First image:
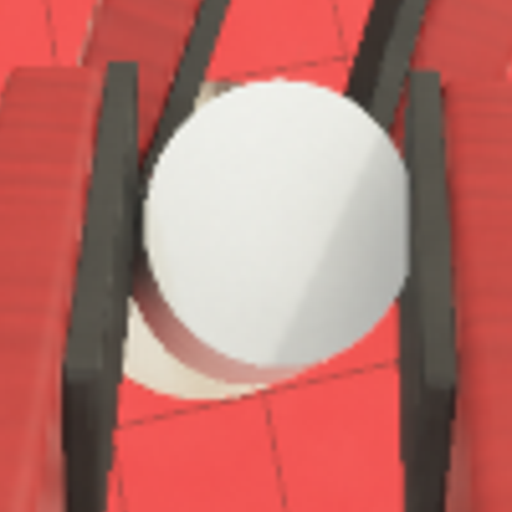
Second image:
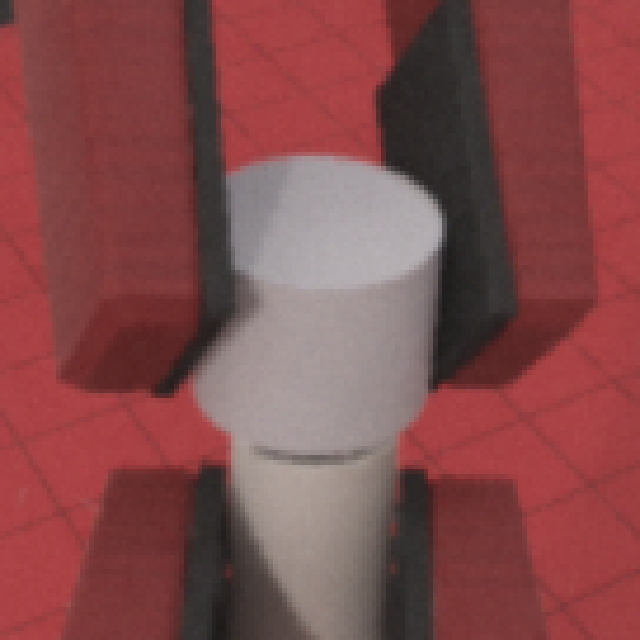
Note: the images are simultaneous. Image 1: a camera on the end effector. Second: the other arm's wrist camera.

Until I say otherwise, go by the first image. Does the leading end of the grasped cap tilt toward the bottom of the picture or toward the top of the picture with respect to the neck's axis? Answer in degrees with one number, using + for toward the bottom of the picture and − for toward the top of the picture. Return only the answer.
7
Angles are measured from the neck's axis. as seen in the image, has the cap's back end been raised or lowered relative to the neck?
it's been raised.
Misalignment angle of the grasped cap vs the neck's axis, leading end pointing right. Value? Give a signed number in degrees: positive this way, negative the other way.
-1
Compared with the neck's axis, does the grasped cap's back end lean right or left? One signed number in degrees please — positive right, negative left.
1
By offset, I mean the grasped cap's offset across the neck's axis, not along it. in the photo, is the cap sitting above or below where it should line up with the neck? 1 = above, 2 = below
2
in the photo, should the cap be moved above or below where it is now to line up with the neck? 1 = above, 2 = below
1
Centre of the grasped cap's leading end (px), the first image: [251, 249]
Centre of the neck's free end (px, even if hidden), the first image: [247, 227]
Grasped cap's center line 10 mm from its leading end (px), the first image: [271, 229]
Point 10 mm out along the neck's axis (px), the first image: [264, 223]
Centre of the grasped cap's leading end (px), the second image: [310, 380]
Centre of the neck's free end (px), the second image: [315, 420]
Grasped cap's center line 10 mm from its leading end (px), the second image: [316, 272]
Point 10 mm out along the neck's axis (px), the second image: [319, 305]
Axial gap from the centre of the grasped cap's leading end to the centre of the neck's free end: 2.6 mm
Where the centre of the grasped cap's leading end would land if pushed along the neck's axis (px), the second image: [308, 410]
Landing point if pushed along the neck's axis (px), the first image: [247, 250]
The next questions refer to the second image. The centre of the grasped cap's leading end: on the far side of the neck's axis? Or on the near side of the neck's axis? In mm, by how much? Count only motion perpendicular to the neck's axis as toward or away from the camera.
Far side, 1.6 mm
